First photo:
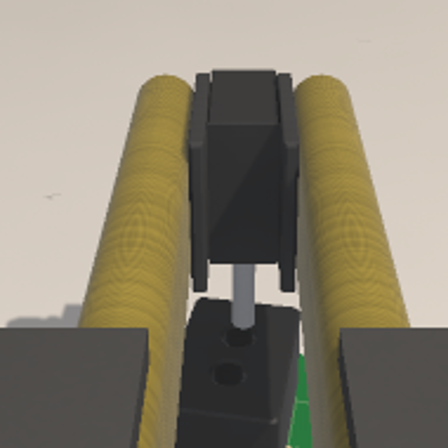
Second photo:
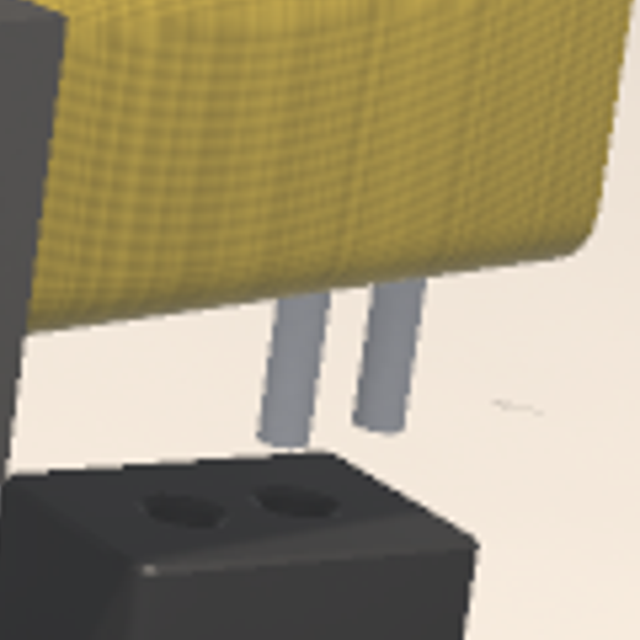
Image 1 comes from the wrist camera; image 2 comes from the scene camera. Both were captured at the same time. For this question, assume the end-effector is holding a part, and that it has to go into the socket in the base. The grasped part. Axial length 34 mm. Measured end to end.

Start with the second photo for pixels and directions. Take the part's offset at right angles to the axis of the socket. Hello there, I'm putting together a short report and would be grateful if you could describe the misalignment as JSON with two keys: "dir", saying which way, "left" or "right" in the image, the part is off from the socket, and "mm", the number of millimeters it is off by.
{"dir": "right", "mm": 5}
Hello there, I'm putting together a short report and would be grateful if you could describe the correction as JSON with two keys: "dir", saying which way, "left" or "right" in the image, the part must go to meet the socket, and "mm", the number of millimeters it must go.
{"dir": "left", "mm": 5}
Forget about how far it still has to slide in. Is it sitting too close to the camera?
No
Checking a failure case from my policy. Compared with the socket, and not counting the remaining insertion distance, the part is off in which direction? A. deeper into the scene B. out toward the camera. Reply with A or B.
A
